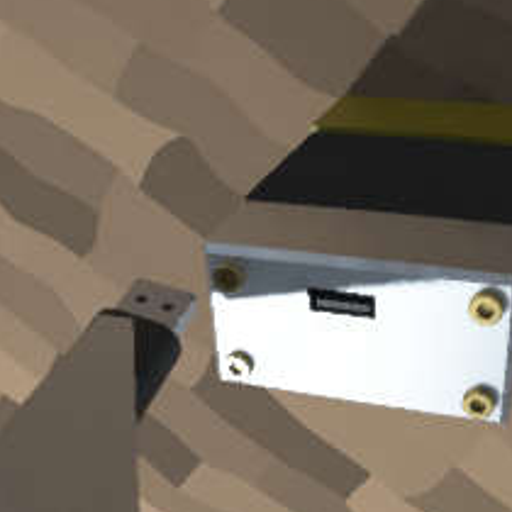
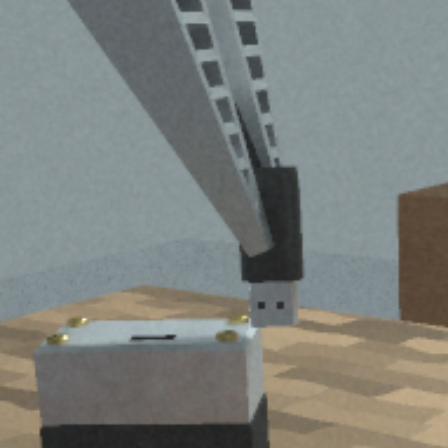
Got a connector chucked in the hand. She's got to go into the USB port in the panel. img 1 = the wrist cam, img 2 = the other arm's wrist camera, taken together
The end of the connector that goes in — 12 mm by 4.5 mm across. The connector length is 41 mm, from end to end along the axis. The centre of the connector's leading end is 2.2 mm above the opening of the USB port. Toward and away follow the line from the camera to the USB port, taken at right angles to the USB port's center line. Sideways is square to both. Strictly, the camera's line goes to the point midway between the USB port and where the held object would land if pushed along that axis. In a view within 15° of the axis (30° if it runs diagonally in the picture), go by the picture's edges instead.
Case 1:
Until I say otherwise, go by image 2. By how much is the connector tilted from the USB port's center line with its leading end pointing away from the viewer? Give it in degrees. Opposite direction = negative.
-8

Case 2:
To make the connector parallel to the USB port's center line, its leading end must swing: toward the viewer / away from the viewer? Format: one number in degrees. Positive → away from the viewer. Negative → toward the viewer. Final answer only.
8

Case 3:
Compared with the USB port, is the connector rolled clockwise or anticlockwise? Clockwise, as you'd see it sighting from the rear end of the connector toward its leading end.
Clockwise
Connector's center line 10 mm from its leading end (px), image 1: (144, 327)

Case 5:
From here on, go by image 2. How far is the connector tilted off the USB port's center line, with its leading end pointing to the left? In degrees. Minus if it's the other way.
0
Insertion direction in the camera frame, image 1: [0.36, -0.46, 0.81]

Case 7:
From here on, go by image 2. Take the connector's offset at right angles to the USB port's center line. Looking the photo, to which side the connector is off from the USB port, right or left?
Right

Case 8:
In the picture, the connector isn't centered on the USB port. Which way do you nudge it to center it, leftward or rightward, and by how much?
Leftward, 32.7 mm
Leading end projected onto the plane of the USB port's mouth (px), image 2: (275, 334)
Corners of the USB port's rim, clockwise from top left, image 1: (307, 287), (375, 295), (375, 319), (308, 310)
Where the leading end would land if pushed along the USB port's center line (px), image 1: (172, 288)
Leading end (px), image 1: (167, 294)
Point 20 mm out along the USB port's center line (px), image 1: (303, 364)
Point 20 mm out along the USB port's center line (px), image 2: (146, 263)
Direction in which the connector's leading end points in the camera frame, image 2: [0.05, 0.98, 0.19]
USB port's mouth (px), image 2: (152, 337)
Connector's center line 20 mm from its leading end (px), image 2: (271, 249)

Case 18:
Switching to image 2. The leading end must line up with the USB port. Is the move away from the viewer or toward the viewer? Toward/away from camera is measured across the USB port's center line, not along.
Away
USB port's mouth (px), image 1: (341, 303)
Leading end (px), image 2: (274, 326)

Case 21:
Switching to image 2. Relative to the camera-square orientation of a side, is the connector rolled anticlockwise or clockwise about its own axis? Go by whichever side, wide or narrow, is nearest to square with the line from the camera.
Clockwise
